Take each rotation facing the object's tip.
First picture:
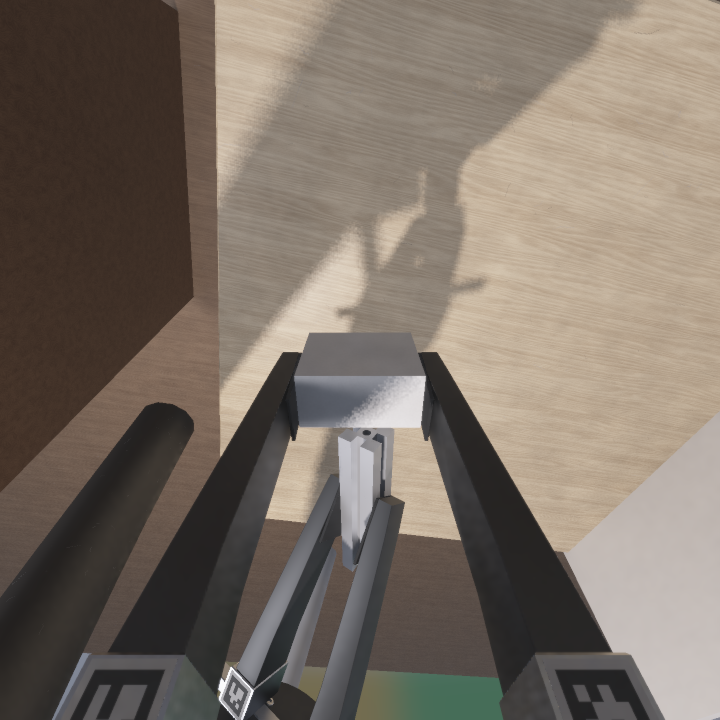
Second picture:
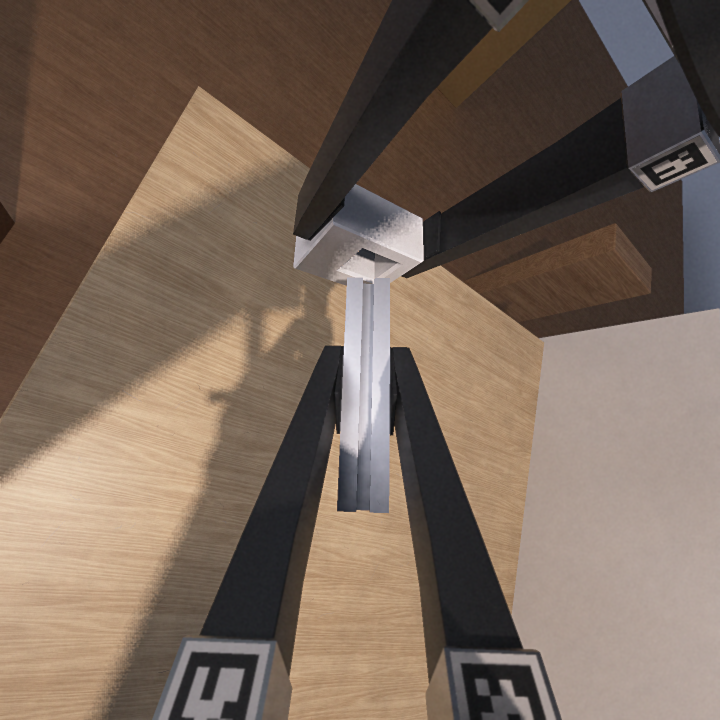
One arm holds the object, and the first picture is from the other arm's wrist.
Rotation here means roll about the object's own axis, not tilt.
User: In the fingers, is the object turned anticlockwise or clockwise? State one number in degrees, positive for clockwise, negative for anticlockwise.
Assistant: 0
